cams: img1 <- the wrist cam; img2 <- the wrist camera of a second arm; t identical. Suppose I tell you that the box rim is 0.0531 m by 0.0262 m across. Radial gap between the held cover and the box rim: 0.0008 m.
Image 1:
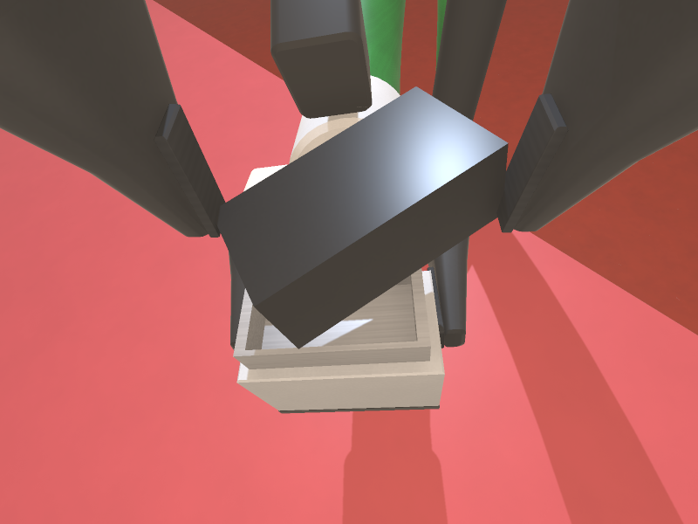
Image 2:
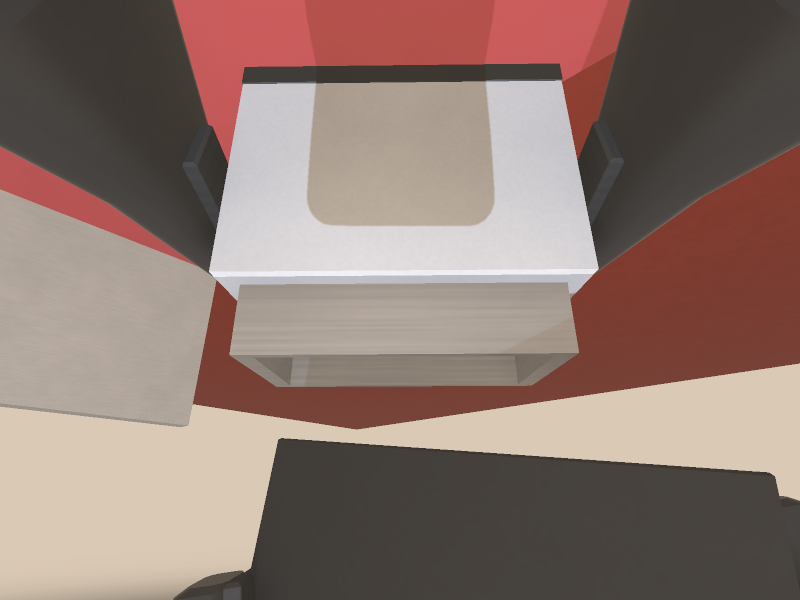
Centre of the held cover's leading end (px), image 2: [497, 462]
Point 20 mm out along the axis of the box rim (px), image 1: [312, 269]
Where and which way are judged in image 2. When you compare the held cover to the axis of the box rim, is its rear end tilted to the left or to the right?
Left
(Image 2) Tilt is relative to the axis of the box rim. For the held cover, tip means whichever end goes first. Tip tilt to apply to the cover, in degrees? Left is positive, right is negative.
+6.4°
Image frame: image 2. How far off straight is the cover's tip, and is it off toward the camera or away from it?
1.8°, away from the camera
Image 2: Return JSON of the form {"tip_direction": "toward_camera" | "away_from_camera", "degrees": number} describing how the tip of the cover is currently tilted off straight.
{"tip_direction": "away_from_camera", "degrees": 1.8}
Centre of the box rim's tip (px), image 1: [329, 306]
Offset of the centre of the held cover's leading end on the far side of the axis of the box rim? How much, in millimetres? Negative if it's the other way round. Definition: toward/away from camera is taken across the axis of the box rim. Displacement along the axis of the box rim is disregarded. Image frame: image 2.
-9.0
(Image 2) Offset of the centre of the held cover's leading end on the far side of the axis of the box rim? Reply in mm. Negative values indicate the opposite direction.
-9.0
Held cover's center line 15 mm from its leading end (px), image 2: [495, 584]
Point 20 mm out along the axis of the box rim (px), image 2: [404, 494]
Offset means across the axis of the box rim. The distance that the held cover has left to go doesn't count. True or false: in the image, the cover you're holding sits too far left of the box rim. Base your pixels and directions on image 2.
False
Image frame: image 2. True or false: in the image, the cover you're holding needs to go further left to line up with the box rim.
True
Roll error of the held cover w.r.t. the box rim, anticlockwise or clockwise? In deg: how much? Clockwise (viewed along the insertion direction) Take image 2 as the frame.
Anticlockwise, 30.2°
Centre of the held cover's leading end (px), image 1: [370, 240]
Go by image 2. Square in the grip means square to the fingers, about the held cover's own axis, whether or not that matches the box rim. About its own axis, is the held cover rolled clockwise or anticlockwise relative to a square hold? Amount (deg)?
Anticlockwise, 29.9°
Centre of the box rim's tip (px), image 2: [403, 372]
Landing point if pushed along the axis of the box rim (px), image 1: [376, 271]
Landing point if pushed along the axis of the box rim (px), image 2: [488, 358]
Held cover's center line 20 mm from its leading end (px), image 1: [349, 186]
